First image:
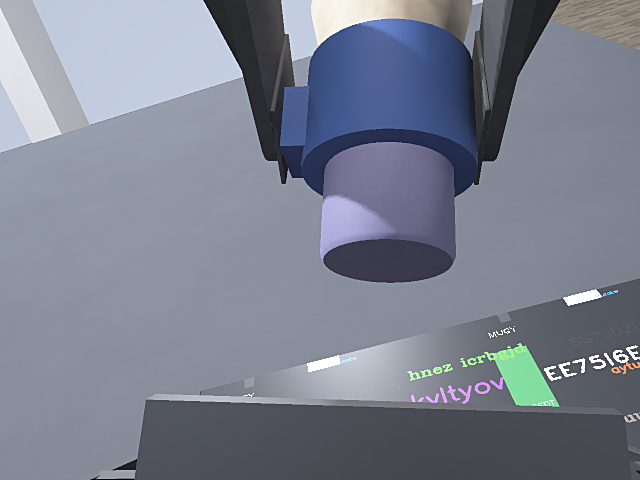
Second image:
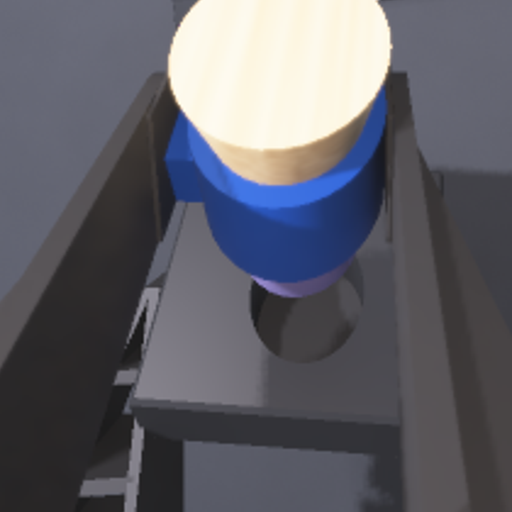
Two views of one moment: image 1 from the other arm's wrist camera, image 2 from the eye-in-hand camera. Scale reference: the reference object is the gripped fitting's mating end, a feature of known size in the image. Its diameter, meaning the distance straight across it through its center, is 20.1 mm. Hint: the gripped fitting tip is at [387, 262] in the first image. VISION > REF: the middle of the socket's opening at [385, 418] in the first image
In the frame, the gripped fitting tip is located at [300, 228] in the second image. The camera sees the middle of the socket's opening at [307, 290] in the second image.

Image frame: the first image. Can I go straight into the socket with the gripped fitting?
Yes. It's lined up and straight, so guide it straight in.
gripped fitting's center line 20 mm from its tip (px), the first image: [388, 144]
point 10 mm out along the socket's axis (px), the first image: [386, 345]
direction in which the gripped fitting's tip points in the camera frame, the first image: [-0.05, 0.93, -0.37]
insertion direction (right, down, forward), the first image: [-0.05, 0.93, -0.37]
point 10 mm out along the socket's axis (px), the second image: [304, 264]
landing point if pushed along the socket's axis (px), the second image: [307, 290]
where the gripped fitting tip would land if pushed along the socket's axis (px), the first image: [385, 418]
